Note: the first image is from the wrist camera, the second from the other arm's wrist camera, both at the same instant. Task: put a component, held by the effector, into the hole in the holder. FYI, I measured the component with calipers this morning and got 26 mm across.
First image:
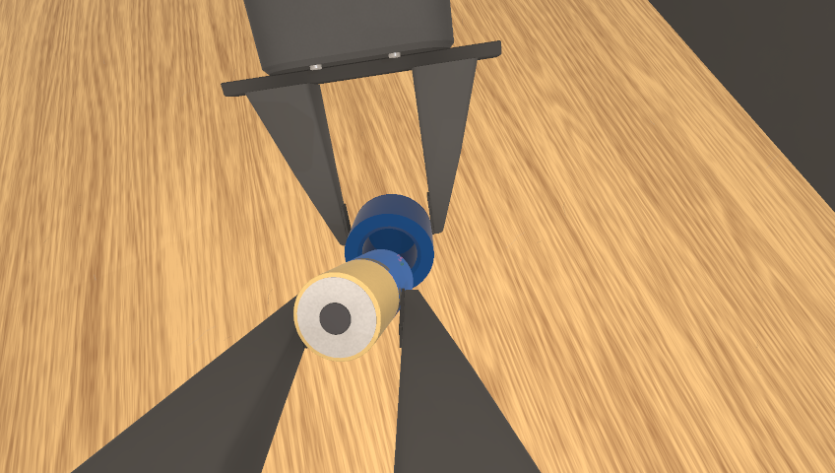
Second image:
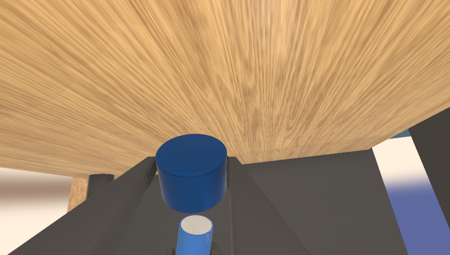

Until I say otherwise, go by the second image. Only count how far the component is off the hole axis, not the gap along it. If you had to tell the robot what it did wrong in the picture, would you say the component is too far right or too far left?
I'd say it's too far left.

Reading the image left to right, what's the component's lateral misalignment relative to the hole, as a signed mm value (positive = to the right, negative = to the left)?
-0.8 mm

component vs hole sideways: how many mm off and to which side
0.8 mm, left

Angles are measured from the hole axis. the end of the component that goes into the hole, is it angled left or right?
right

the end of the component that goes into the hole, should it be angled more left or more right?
left

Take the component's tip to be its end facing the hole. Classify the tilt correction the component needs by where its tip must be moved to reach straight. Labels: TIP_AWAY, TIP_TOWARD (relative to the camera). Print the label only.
TIP_TOWARD

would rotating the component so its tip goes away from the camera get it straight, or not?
no

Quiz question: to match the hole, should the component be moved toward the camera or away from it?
Away from it

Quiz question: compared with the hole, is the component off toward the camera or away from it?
Toward it
